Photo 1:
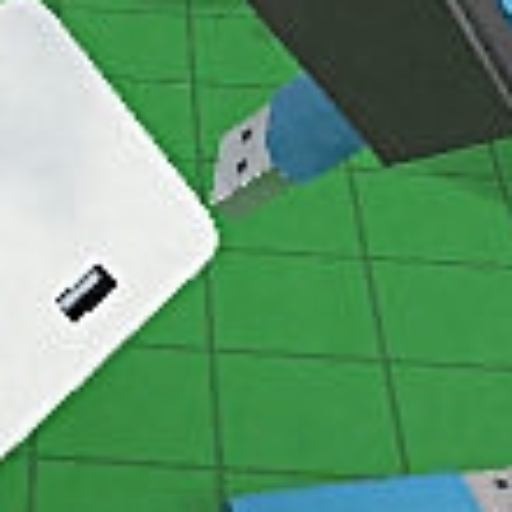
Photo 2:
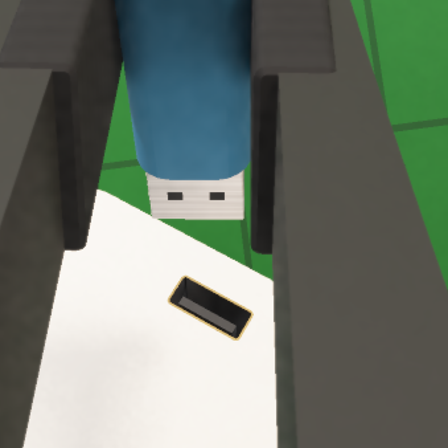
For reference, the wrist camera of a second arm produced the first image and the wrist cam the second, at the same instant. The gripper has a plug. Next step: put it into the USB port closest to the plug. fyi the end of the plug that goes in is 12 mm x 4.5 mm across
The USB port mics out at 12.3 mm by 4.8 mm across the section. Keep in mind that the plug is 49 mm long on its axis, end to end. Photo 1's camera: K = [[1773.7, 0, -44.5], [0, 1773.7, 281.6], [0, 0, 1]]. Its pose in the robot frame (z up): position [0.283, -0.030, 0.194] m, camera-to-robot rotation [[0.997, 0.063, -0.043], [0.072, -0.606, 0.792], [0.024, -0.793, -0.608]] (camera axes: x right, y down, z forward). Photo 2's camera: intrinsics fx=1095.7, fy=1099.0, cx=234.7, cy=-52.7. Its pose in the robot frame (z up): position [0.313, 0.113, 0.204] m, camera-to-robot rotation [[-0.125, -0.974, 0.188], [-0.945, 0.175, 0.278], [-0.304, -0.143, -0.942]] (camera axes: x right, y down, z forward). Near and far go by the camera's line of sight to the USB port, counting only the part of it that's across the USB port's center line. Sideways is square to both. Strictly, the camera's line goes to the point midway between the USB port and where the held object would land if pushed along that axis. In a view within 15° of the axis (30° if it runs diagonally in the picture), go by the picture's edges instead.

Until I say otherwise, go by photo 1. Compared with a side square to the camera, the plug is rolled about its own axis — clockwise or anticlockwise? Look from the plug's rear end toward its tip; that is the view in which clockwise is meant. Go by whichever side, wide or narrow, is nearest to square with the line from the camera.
anticlockwise

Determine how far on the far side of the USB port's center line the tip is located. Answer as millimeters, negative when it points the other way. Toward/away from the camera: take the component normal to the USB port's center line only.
-0.2

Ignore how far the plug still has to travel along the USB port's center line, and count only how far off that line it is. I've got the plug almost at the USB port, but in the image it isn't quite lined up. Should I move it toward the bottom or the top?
bottom

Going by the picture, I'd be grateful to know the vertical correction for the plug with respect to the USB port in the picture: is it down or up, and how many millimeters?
Down, 2.3 mm

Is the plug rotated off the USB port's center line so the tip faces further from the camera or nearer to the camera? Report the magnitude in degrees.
2° nearer

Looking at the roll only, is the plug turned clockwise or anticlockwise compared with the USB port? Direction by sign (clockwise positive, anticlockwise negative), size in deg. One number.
-29

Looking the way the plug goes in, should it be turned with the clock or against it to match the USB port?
With it
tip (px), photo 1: [227, 179]
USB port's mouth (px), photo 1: [86, 292]
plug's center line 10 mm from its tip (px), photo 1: [280, 144]
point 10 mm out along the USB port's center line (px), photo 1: [128, 265]
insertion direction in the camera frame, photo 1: [-0.52, 0.39, 0.76]
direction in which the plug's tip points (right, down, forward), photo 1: [-0.55, 0.40, 0.74]
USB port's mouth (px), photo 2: [210, 307]
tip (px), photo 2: [198, 204]
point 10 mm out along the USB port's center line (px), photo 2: [209, 277]
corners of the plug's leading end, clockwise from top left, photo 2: [154, 189], [244, 190], [244, 220], [151, 219]
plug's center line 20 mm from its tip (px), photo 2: [191, 113]
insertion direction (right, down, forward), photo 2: [-0.01, 0.69, 0.73]
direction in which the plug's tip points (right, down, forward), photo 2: [0.02, 0.70, 0.71]
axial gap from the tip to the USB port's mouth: 34.0 mm
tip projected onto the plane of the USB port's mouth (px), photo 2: [202, 319]
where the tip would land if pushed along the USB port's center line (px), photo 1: [77, 280]

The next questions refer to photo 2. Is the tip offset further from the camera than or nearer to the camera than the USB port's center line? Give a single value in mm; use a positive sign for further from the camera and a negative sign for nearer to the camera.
-1.9

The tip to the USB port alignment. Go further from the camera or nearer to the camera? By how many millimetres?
1.9 mm further
